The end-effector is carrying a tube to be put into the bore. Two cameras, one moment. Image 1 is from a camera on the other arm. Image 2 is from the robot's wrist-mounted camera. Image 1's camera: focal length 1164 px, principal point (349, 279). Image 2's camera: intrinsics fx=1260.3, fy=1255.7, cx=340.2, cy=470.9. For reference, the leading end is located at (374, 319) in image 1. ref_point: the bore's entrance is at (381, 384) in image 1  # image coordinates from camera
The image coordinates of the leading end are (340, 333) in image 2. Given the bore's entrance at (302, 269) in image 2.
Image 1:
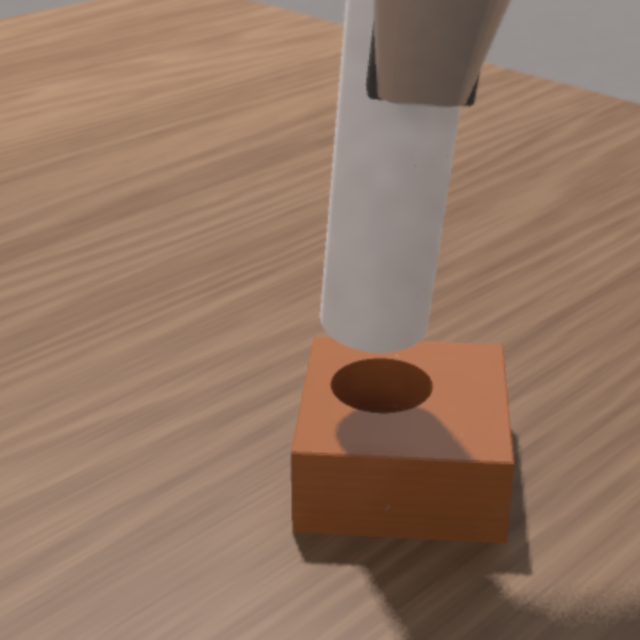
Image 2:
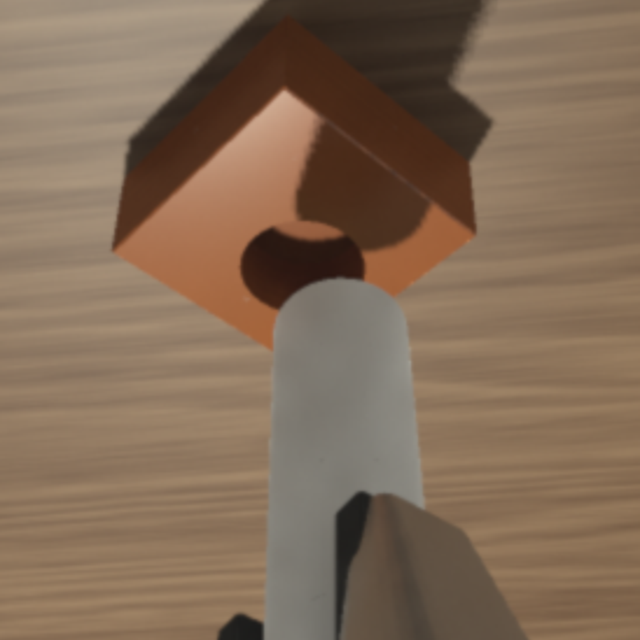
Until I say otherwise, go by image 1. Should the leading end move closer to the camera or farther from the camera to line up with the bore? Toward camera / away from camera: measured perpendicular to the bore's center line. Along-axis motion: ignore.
farther

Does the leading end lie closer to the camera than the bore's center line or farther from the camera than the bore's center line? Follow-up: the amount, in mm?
closer, 8 mm

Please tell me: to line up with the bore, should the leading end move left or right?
right

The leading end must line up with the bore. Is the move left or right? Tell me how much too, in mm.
right, 2 mm

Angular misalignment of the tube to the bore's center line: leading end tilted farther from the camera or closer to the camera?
farther

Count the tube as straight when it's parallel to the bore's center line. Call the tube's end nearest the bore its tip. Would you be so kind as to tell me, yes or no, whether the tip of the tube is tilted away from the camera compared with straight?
Yes
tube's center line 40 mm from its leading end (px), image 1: (394, 138)
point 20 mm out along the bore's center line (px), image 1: (383, 301)
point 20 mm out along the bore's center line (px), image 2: (300, 353)
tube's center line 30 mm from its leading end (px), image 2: (344, 461)
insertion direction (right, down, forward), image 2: [0.00, -0.78, 0.62]
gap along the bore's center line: 20 mm
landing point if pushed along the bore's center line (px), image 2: (340, 248)
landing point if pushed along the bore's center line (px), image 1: (372, 405)

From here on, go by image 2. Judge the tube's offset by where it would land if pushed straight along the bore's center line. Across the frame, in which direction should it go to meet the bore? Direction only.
left

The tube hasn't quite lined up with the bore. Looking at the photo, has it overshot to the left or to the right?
It has overshot to the right.
